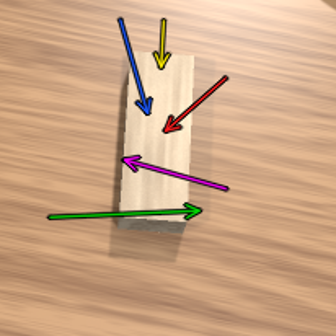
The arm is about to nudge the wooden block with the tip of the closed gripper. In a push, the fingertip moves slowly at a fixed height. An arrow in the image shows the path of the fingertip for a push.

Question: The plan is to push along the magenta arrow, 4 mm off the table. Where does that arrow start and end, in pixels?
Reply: From [226, 188] to [124, 160]

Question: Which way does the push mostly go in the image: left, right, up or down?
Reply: left

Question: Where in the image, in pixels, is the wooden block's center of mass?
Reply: [156, 141]

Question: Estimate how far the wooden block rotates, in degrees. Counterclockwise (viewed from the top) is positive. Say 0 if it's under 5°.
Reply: -53
